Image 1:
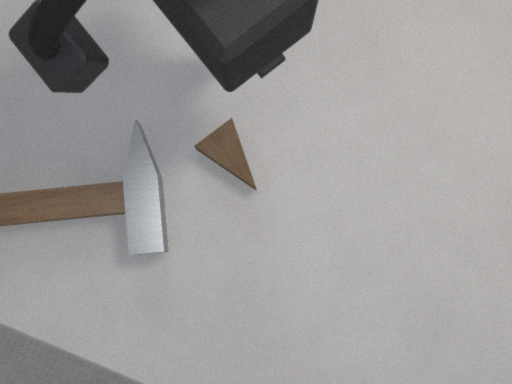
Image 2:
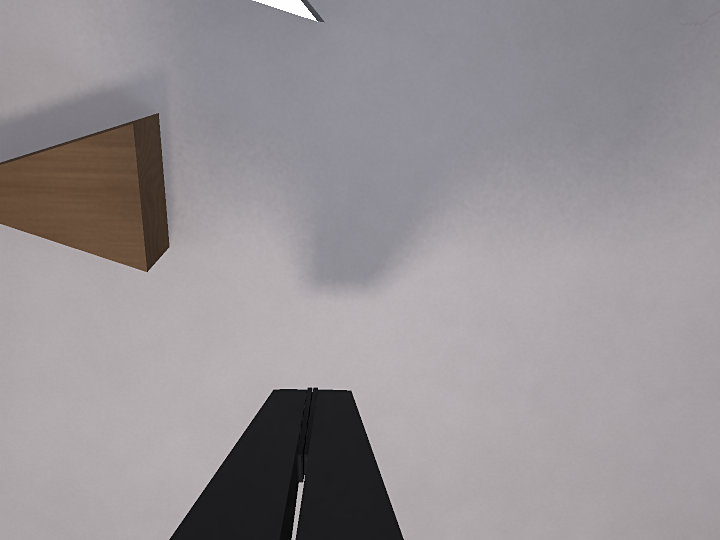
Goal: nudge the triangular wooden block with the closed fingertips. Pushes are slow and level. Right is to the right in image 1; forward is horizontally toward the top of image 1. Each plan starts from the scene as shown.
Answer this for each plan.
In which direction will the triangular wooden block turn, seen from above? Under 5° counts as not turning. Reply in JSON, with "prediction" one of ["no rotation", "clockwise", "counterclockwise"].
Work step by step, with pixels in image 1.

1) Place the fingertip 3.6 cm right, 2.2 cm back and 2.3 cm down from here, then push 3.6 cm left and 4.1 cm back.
Center of mass: [228, 152]
Path: [277, 90] to [226, 148]
Looking along the push, its line passes 0.3 cm right of the center of mass.
The fingertip meets that side 30° from head-on, so it slides along it, and the force ends up right of the center of mass.
That turns it counterclockwise.
Answer: {"prediction": "counterclockwise"}

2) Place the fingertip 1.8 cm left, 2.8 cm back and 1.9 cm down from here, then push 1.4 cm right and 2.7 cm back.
Center of mass: [228, 152]
Path: [198, 96] to [219, 134]
The line of the push goes through the center of mass.
That leaves almost no lever to turn it.
Answer: {"prediction": "no rotation"}

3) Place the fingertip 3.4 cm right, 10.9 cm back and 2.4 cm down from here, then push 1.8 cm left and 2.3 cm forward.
Center of mass: [228, 152]
Path: [274, 214] to [248, 180]
The line of the push goes through the center of mass.
That leaves almost no lever to turn it.
Answer: {"prediction": "no rotation"}

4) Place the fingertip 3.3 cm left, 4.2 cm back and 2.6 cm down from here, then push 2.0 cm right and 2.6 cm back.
Center of mass: [228, 152]
Path: [178, 118] to [206, 155]
Looking along the push, its line passes 1.3 cm right of the center of mass.
Pushing on the right turns it counterclockwise.
Answer: {"prediction": "counterclockwise"}

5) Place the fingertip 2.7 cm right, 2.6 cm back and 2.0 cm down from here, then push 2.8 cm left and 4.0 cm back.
Center of mass: [228, 152]
Path: [264, 95] to [224, 152]
Looking along the push, its line passes 0.2 cm right of the center of mass.
The fingertip meets that side 37° from head-on, so it slides along it, and the force ends up right of the center of mass.
That turns it counterclockwise.
Answer: {"prediction": "counterclockwise"}
